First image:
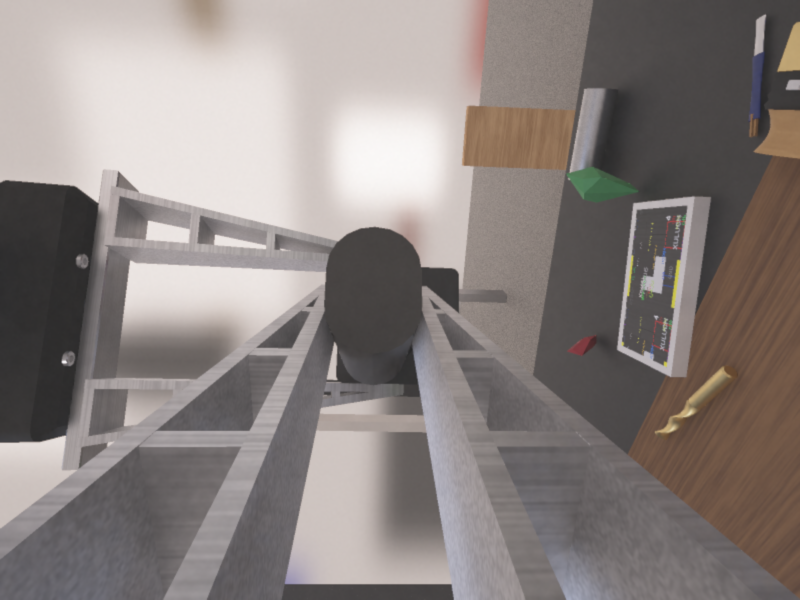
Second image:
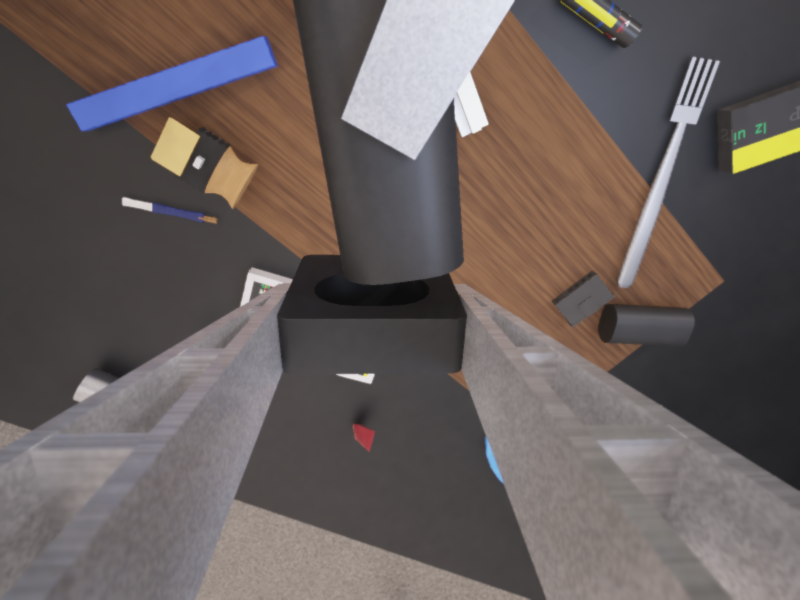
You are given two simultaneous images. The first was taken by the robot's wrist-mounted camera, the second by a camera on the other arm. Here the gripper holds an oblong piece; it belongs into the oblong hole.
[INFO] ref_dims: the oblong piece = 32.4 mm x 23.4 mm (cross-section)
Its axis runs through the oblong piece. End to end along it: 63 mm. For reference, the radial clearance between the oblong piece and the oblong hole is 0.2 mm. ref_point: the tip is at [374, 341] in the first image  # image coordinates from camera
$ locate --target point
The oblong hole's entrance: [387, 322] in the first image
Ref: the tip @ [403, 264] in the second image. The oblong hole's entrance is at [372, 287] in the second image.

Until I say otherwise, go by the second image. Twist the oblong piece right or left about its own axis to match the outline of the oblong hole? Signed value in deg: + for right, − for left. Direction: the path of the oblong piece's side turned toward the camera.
-1
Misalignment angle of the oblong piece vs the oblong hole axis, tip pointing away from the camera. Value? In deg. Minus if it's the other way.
1
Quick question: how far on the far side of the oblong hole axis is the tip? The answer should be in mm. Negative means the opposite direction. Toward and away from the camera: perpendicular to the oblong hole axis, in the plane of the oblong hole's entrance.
-4.7
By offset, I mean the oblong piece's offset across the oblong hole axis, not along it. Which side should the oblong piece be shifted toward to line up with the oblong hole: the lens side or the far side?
the far side
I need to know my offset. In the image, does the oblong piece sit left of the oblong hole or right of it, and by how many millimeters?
Right of it, 8.5 mm
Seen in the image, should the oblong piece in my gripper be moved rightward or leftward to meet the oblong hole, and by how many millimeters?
Leftward, 8.5 mm
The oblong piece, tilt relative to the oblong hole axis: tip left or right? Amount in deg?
Right, 8°
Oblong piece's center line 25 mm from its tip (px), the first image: [374, 325]
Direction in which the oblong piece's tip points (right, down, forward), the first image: [-0.05, 0.30, 0.95]
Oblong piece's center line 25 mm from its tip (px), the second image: [391, 168]
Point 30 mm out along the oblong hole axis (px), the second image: [372, 180]
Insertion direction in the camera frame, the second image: [-0.03, 0.91, 0.42]
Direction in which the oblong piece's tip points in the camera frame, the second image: [0.12, 0.90, 0.42]
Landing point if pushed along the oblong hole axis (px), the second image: [402, 295]
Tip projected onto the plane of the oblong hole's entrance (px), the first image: [374, 343]
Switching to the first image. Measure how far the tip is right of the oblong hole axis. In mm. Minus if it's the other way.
-5.1
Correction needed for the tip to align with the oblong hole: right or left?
Right
